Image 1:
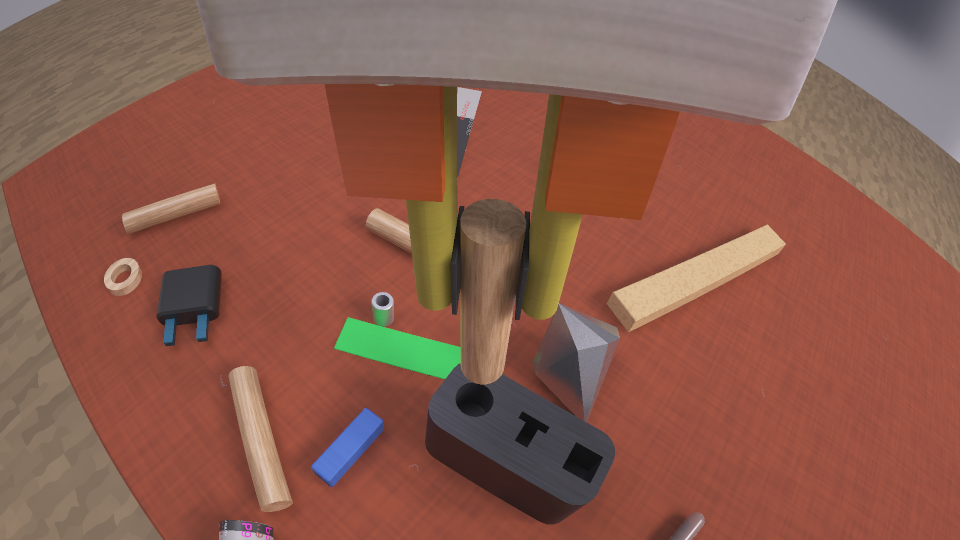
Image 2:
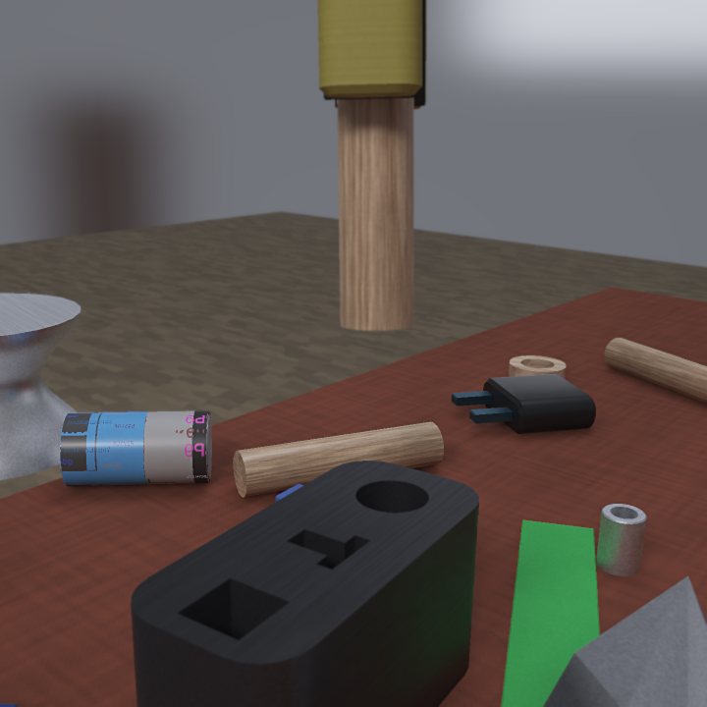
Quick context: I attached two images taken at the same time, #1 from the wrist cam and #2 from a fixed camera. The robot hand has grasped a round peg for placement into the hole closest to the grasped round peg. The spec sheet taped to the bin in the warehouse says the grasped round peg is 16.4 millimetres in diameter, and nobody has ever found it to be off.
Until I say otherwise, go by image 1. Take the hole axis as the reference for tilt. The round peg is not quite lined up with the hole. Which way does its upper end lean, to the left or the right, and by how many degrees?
To the left, 5°

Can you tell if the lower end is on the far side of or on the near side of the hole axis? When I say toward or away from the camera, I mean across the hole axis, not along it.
near side

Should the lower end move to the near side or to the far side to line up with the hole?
far side

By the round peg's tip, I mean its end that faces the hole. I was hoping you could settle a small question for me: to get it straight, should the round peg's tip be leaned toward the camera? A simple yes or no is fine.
Yes

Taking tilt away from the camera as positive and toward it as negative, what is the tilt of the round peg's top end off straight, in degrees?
-3°
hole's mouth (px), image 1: (474, 399)
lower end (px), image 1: (482, 364)
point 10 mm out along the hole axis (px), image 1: (477, 389)
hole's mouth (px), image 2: (392, 496)
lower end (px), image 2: (377, 324)
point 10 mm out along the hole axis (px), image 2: (393, 456)
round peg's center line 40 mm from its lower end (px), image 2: (375, 141)
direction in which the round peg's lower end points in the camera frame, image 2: [0.01, 0.98, 0.18]
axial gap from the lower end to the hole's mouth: 41.0 mm
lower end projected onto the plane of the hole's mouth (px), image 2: (372, 491)
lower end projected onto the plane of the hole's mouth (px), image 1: (470, 408)
